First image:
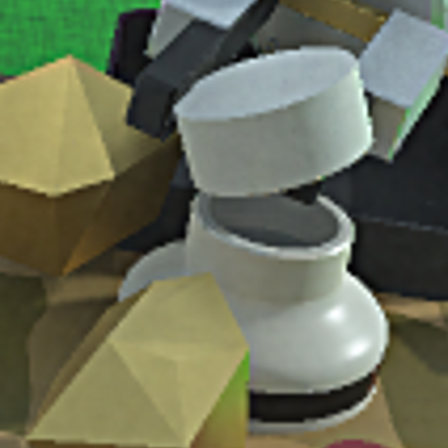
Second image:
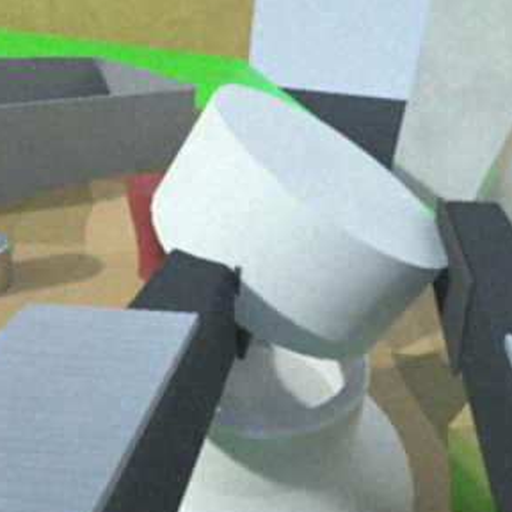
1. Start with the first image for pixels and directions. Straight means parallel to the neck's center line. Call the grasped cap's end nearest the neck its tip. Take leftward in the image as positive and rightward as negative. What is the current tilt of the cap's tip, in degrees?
-24°
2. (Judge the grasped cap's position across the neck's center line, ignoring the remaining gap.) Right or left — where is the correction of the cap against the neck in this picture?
Right
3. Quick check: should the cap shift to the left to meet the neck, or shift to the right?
It should shift to the right.
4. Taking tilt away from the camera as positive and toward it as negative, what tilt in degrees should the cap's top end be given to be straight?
-5°
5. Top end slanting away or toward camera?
away
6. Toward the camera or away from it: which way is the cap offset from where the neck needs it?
Toward
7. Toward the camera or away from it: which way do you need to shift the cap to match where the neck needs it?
Away
